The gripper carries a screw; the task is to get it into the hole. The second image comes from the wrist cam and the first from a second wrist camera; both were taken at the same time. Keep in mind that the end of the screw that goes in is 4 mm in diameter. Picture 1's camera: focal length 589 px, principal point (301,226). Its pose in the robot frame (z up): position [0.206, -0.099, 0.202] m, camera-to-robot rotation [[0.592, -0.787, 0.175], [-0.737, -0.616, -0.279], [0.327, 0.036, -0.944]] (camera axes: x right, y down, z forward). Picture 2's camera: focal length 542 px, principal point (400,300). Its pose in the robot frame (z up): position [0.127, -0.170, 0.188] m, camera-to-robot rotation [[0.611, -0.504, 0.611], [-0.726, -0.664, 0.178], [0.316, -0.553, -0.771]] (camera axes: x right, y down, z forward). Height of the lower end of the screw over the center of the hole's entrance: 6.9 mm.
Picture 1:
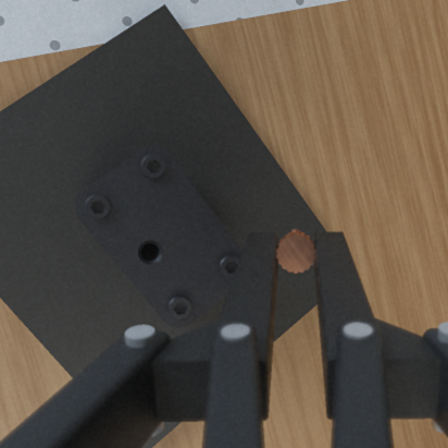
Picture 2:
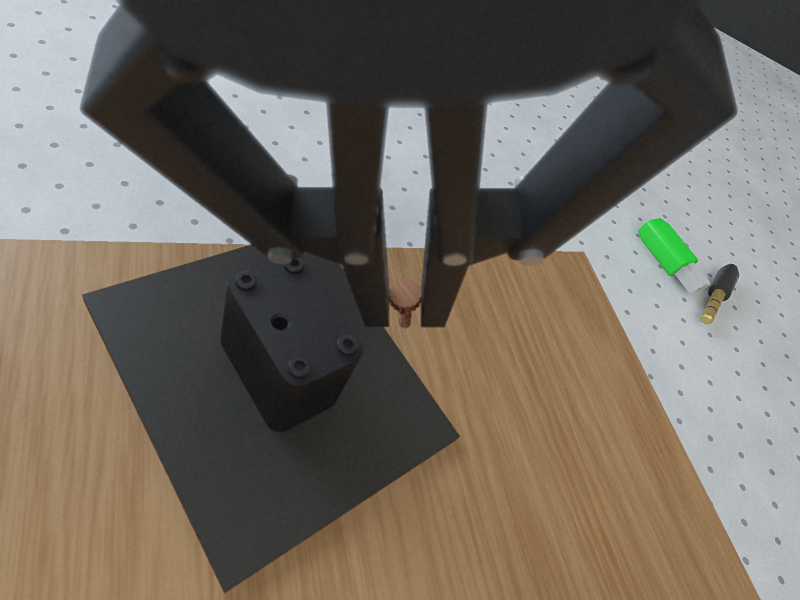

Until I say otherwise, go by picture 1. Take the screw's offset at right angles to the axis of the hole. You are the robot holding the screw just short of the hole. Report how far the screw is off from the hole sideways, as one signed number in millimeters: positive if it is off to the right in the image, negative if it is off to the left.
+38 mm
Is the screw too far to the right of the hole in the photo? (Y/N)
Y
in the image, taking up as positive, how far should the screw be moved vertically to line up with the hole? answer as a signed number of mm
-4 mm
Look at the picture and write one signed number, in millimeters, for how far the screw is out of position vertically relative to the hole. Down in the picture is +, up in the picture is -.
-4 mm
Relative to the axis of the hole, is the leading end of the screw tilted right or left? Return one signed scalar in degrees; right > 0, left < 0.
18
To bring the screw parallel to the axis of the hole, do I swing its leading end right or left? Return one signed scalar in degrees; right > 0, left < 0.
-18
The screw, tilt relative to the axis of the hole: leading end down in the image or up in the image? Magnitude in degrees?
Up, 9°
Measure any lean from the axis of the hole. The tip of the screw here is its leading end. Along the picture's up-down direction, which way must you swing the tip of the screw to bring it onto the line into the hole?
Downward
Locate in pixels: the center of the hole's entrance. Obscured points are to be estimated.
(150,252)
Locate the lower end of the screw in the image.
(296,235)
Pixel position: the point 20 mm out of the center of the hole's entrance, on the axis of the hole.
(157,259)
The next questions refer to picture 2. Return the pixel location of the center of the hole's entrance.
(280,321)
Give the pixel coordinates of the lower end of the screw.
(405,323)
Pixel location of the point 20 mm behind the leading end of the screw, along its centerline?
(405,294)
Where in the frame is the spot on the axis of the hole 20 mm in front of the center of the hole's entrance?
(291,284)
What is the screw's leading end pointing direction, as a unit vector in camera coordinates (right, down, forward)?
[0.00, 0.46, 0.89]
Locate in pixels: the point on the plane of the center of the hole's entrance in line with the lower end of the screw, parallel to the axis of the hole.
(398,333)
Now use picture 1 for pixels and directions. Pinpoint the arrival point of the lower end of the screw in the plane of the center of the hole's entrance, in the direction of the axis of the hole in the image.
(288,234)
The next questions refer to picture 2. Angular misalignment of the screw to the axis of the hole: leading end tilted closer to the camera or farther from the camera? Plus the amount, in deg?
Farther, 14°
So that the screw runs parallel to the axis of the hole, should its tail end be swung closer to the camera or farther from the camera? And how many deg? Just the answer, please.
Farther, 14°
